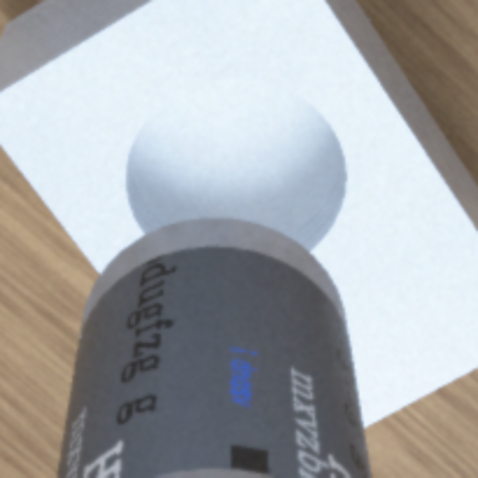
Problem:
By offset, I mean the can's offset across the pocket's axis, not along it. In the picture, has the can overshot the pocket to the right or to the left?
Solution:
It has overshot to the left.
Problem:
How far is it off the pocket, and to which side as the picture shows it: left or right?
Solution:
3 mm to the left
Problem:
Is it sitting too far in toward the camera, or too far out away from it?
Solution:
Too far in toward the camera
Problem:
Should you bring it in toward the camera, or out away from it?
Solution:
Out away from it
